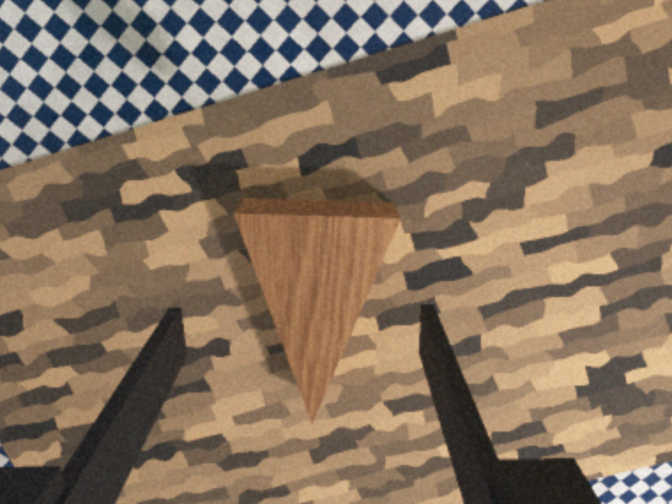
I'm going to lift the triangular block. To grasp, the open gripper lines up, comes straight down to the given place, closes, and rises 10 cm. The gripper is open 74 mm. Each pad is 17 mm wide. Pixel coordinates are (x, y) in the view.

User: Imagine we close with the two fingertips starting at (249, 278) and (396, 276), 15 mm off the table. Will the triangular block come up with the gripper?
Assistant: Yes.
